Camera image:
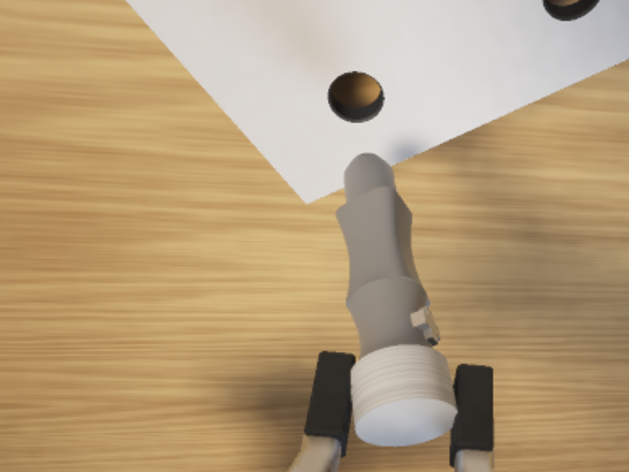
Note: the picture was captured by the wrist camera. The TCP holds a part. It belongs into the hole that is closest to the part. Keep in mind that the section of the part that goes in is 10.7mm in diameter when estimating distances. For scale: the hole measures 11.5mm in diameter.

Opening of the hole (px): x=356, y=98
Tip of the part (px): x=366, y=167
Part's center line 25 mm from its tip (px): x=380, y=254
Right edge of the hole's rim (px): x=382, y=97
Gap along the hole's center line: 17 mm
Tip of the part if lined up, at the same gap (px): x=358, y=149
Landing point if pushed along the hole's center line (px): x=363, y=116

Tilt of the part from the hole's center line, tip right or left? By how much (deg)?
4° left

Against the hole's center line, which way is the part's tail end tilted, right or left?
Right

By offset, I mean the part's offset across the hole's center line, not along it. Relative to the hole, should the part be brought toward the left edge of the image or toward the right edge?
It should be brought toward the left edge.

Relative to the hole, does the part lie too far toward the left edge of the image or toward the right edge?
It lies too far toward the right edge.

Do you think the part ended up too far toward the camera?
No

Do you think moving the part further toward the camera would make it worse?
No

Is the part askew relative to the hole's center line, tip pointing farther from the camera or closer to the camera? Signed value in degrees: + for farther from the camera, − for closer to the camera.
0

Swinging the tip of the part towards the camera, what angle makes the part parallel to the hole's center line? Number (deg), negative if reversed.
0
